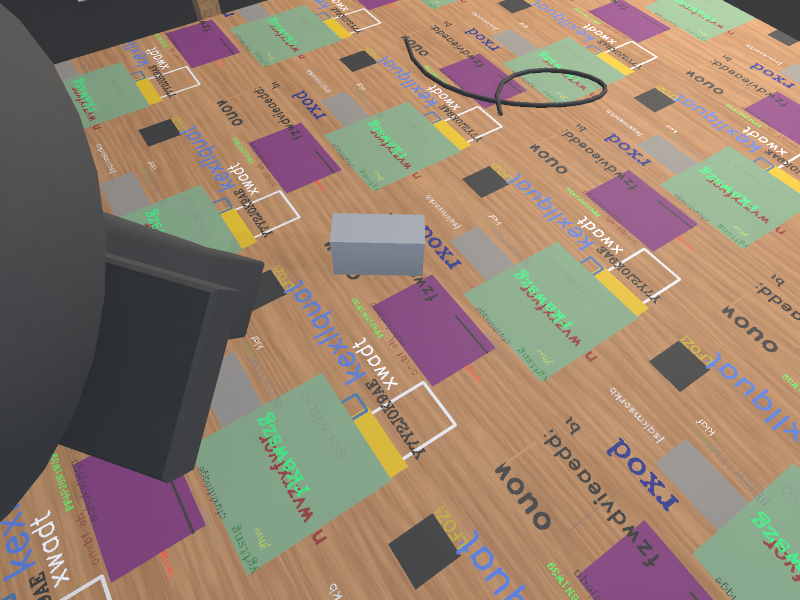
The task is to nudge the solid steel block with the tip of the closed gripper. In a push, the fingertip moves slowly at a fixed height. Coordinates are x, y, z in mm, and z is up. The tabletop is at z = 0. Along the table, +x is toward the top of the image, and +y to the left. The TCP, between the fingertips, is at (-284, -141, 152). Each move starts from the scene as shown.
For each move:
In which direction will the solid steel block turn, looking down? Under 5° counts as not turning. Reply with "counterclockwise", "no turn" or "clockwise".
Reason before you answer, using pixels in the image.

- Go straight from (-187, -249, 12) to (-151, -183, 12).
Center of mass: (378, 245)
Path: (492, 298) to (384, 251)
The line of the push goes through the center of mass.
The fingertip meets that side 39° from head-on, so it slides along it, and the force ends up right of the center of mass.
That turns it counterclockwise.
Answer: counterclockwise

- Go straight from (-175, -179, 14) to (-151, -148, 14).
Center of mass: (378, 245)
Path: (378, 279) to (330, 249)
Looking along the push, its line passes 20 mm left of the center of mass.
Pushing on the left turns it clockwise.
Answer: clockwise
